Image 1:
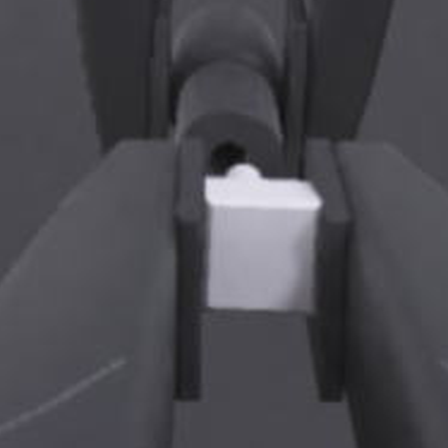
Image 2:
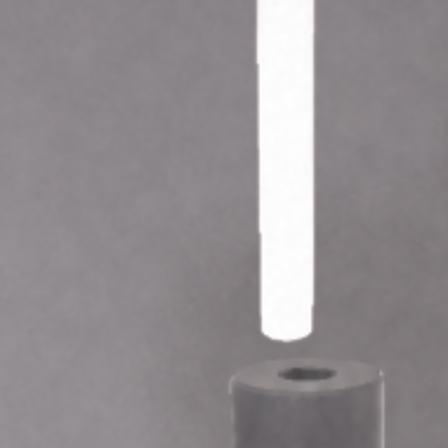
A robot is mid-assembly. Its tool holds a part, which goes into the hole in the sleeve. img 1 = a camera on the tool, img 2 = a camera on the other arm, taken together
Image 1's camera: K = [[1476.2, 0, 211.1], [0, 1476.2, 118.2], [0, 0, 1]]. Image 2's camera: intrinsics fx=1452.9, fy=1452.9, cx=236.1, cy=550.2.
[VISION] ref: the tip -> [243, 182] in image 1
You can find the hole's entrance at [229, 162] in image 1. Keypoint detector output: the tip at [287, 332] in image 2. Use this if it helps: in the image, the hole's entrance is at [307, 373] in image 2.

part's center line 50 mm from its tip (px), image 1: [261, 256]
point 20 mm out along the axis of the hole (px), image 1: [232, 217]
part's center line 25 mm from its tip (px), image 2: [285, 30]
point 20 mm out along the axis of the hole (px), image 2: [305, 133]
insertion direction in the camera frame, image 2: [0.02, 0.94, 0.34]
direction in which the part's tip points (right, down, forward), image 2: [0.02, 0.86, 0.51]
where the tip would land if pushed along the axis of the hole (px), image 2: [287, 370]
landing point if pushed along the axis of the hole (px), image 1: [242, 173]
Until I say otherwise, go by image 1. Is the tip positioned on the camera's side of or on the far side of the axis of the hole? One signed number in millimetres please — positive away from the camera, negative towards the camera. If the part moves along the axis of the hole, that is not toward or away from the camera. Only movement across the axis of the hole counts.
1.5
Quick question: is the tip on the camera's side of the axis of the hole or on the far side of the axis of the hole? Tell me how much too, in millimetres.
far side, 1.5 mm
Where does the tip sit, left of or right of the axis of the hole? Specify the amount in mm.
right, 1.5 mm
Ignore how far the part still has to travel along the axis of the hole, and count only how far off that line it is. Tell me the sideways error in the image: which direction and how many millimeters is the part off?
Right, 1.5 mm
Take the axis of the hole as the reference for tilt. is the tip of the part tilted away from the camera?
yes
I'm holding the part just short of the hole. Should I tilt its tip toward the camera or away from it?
Toward the camera.
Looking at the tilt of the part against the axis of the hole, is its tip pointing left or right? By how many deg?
left, 1°
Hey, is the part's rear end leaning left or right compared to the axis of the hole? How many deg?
right, 1°
